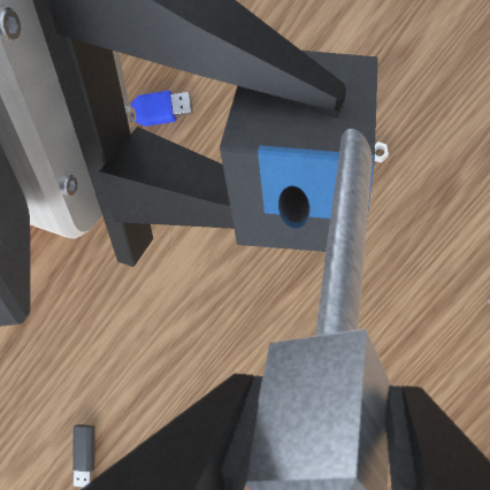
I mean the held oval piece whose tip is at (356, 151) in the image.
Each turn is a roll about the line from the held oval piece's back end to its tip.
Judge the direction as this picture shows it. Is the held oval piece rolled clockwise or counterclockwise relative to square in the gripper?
counterclockwise
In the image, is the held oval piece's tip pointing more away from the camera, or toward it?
away
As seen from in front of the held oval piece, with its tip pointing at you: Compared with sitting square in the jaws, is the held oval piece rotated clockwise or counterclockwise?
clockwise
